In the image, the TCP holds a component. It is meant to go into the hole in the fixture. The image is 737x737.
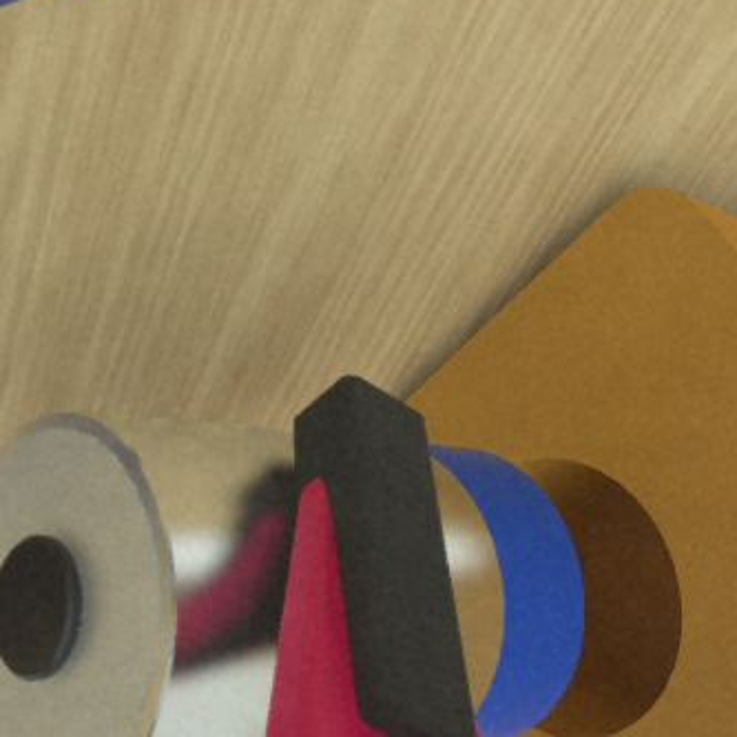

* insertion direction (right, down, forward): [0.70, 0.26, 0.67]
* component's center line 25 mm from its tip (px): [289, 595]
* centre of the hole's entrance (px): [558, 593]
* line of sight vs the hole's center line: 31°
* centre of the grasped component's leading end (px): [464, 588]
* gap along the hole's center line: 17.4 mm
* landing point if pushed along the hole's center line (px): [559, 584]
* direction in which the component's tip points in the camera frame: [0.70, 0.26, 0.67]
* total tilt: 0°
